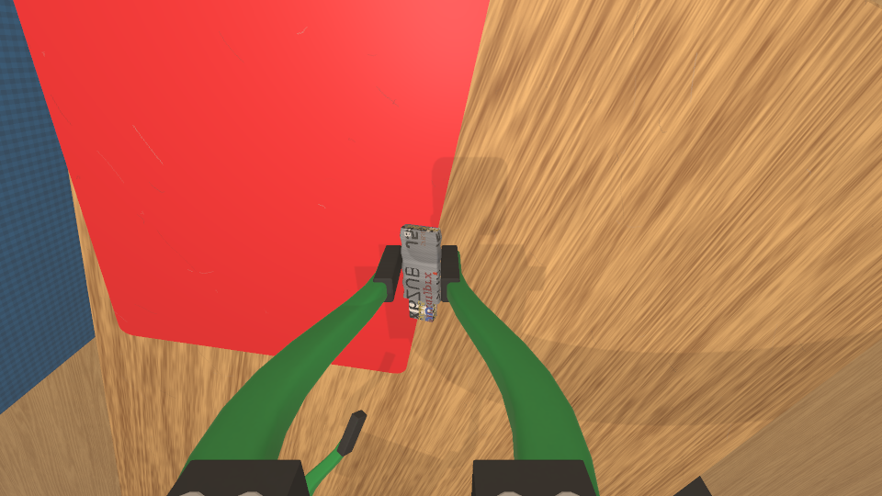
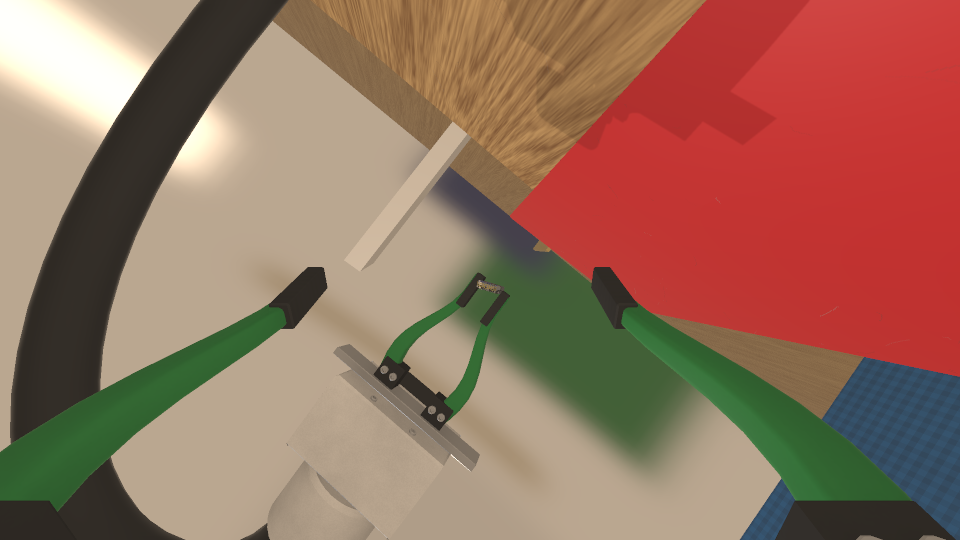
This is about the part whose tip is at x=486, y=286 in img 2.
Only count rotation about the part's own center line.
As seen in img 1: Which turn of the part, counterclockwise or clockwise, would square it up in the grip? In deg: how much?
20° counterclockwise
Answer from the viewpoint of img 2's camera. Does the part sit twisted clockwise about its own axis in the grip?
no
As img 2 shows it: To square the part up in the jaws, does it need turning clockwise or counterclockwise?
clockwise
